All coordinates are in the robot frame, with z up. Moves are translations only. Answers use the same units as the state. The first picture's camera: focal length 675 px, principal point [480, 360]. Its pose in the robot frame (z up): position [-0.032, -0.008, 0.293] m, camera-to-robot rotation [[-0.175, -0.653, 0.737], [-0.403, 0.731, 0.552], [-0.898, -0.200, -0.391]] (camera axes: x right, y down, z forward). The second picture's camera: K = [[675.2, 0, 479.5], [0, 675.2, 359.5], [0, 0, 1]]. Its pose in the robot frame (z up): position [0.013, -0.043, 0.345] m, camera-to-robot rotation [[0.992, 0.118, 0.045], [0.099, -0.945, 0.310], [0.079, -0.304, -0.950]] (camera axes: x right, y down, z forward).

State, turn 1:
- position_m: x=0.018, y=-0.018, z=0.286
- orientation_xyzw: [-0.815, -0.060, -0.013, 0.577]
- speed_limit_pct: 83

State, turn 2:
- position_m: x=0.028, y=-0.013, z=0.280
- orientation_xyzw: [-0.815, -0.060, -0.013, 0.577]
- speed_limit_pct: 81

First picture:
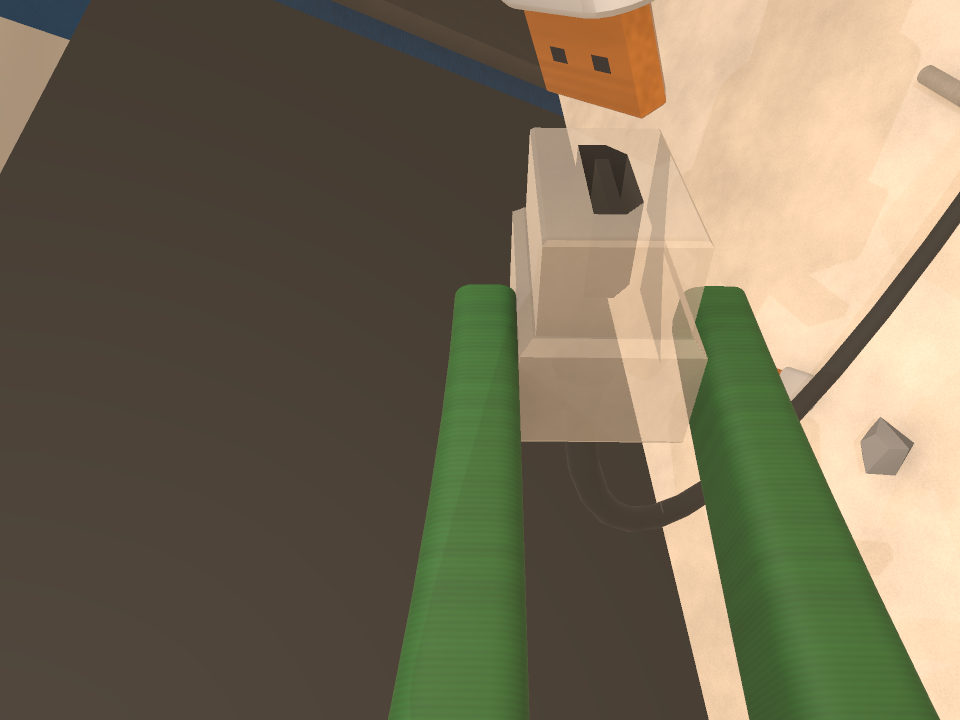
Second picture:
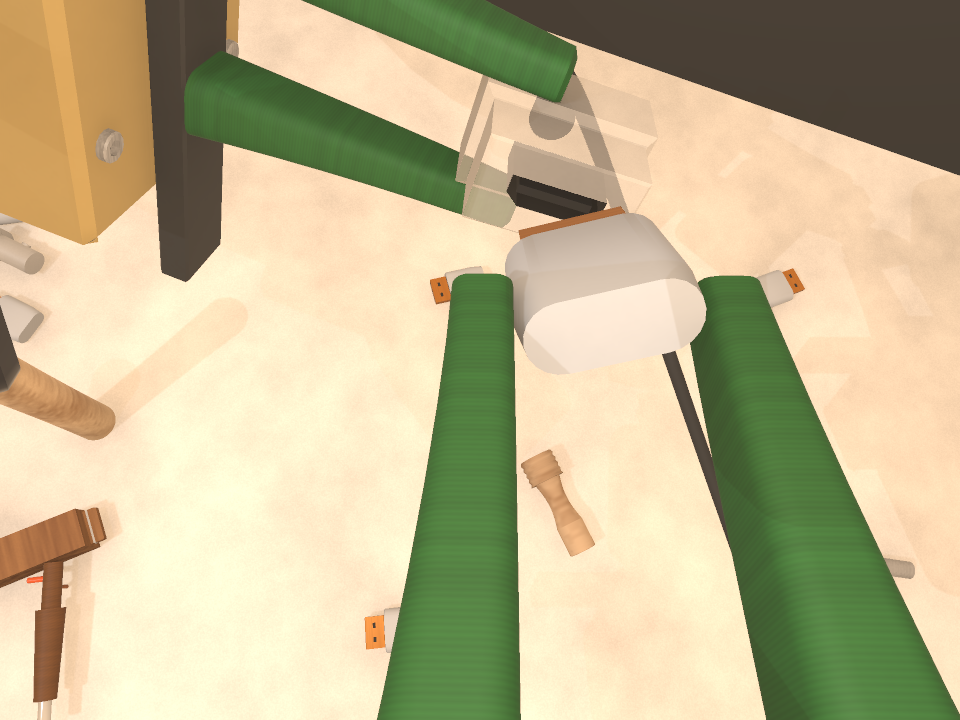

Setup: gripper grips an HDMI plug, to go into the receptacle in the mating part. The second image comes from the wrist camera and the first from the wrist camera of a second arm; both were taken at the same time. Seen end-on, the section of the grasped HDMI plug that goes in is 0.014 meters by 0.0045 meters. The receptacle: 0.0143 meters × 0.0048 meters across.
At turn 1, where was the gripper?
x=0.018, y=-0.018, z=0.286
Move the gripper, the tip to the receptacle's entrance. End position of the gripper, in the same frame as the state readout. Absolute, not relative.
x=0.026, y=-0.007, z=0.277
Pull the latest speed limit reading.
81%
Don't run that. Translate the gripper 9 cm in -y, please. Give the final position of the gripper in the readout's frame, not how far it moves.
x=0.028, y=-0.103, z=0.280
